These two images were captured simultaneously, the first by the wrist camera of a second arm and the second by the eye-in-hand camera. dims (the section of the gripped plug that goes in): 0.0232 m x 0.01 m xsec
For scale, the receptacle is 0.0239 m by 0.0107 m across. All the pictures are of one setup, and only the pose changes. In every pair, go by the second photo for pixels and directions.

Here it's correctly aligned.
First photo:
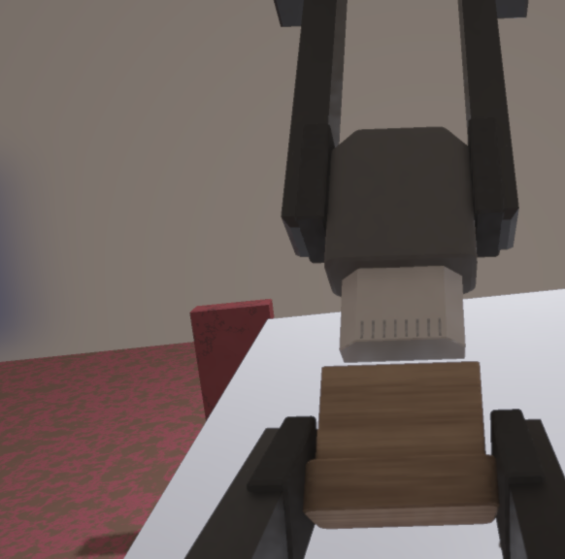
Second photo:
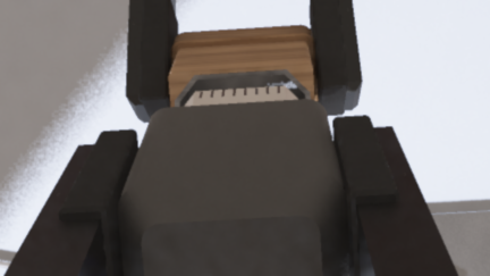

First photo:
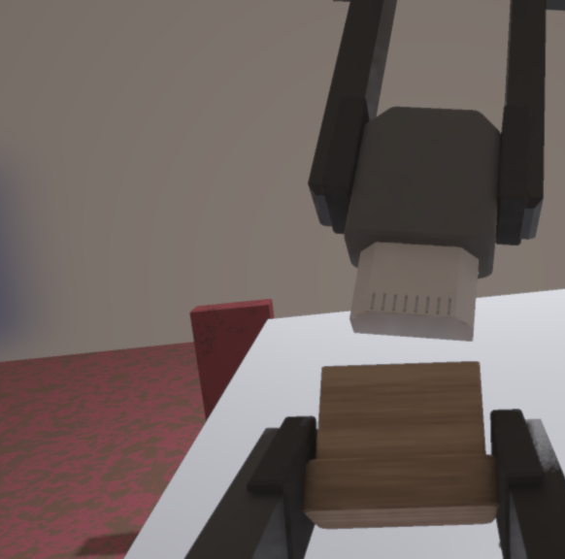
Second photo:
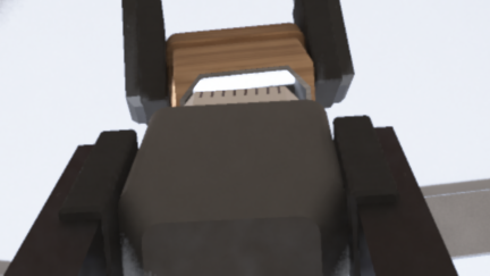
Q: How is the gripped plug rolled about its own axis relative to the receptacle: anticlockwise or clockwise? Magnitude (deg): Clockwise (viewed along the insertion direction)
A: 0°

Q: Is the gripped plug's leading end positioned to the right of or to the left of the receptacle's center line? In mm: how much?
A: Left, 1 mm

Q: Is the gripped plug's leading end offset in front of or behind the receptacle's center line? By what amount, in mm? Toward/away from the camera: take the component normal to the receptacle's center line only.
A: In front, 1 mm

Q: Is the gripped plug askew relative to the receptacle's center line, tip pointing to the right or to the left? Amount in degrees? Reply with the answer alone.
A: Right, 7°

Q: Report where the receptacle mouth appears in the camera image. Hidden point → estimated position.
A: [246, 100]

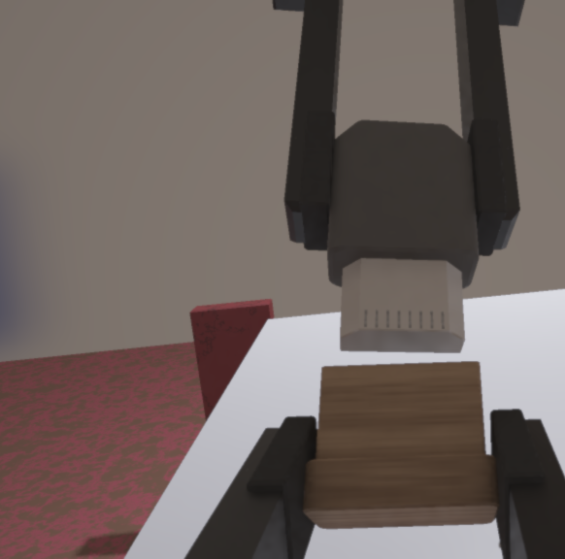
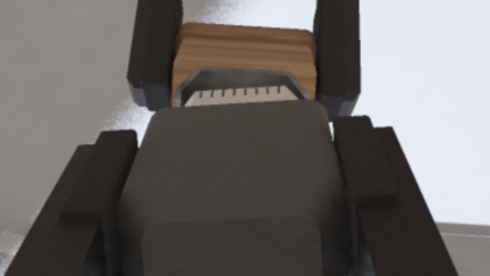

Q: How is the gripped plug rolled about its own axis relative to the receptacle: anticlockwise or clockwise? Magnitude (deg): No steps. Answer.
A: Anticlockwise, 7°

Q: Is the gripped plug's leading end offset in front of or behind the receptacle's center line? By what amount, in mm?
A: 0 mm

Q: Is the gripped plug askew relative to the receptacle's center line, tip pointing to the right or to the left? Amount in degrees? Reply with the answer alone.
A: 0°

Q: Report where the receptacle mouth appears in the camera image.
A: [243, 99]

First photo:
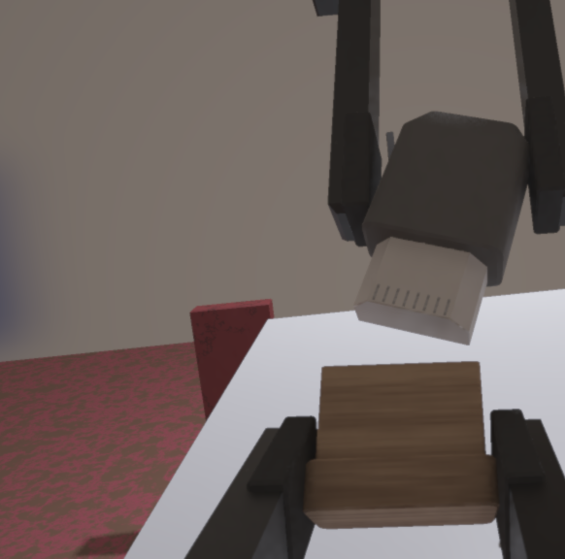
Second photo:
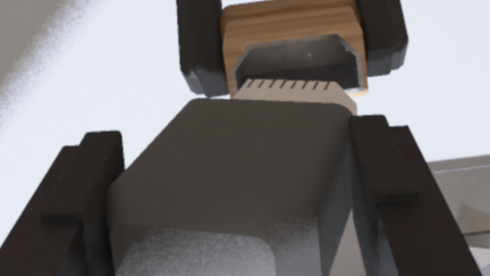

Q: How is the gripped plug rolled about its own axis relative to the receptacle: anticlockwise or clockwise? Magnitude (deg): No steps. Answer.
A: Clockwise, 3°

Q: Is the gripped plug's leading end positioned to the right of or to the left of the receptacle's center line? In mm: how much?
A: Left, 1 mm

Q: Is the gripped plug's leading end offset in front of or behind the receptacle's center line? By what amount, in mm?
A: Behind, 2 mm

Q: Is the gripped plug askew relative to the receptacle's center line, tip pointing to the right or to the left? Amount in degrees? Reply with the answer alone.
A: Right, 17°

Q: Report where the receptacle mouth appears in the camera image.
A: [296, 69]
